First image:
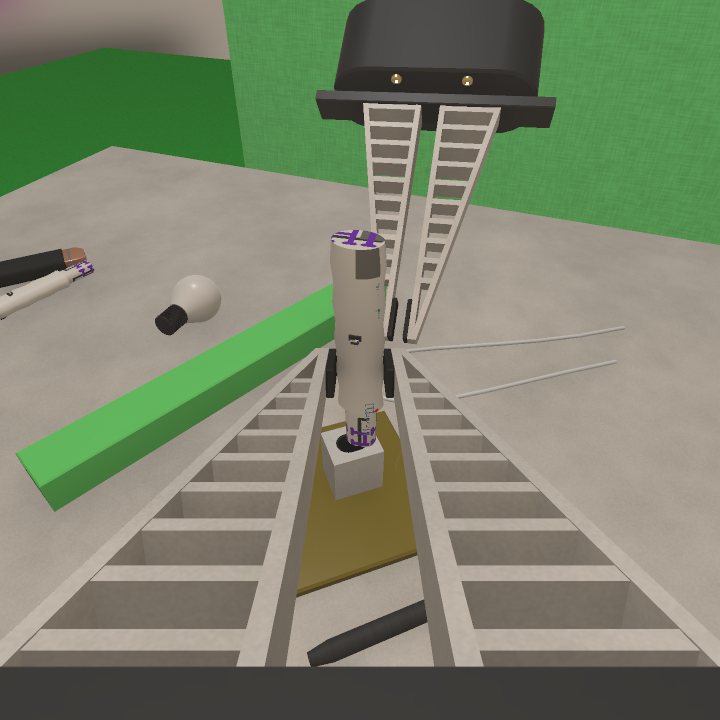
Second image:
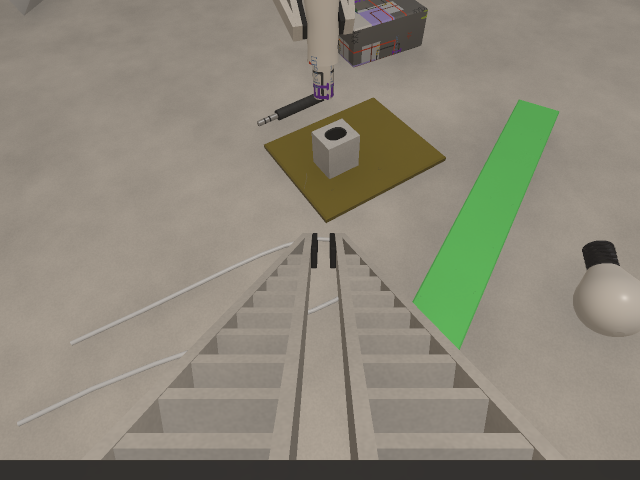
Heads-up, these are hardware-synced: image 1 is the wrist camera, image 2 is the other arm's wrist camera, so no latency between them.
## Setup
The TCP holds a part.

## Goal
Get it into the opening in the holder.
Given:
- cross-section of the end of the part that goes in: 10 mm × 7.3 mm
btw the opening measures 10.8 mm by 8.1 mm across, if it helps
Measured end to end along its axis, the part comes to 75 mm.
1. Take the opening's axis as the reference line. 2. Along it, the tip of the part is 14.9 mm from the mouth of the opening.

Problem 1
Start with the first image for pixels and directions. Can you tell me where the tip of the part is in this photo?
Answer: (361,438)

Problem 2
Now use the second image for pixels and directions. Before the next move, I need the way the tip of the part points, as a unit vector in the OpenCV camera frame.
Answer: [0.02, 0.60, 0.80]

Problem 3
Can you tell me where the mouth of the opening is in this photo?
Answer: (335,133)

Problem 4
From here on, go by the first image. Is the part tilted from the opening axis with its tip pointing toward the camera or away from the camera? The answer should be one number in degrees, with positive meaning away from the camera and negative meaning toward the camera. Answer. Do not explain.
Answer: 2

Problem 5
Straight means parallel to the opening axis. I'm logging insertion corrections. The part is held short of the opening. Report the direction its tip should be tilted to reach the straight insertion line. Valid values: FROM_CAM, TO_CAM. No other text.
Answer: TO_CAM

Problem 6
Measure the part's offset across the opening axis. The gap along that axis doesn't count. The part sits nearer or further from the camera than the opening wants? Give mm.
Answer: Nearer, 11.3 mm.

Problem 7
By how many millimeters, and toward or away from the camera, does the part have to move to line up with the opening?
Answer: 11.3 mm away from the camera.

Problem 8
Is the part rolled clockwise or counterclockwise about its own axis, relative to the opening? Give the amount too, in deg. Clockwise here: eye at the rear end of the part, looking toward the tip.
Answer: clockwise, 34 deg

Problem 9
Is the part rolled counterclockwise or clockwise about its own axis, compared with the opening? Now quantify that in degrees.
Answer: clockwise, 34 deg

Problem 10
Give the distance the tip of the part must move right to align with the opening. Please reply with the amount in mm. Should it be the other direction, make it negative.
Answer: -3.3

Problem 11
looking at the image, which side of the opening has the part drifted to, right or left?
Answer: right

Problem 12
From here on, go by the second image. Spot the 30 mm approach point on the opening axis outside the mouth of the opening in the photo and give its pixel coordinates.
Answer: (335,79)

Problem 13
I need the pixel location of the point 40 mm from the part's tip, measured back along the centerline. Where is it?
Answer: (321,8)

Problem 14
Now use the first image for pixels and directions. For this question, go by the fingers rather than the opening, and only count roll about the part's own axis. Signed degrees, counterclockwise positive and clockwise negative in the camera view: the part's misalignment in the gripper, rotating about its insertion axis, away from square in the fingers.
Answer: -14°

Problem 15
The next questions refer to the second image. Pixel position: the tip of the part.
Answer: (323,95)

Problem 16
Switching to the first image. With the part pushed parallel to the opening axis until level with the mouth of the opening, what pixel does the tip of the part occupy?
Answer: (361,466)

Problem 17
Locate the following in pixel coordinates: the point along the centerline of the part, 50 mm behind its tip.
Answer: (359,320)

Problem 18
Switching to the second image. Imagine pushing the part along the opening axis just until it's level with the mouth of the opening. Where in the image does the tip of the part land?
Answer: (324,120)

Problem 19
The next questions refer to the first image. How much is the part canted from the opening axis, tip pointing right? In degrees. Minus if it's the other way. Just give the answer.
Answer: 1

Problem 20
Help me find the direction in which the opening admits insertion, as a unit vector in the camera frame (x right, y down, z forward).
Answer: [0.00, 0.76, 0.65]

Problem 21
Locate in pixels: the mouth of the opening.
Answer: (351,442)

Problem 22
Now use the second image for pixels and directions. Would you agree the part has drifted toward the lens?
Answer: No

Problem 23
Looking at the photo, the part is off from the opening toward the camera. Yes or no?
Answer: No
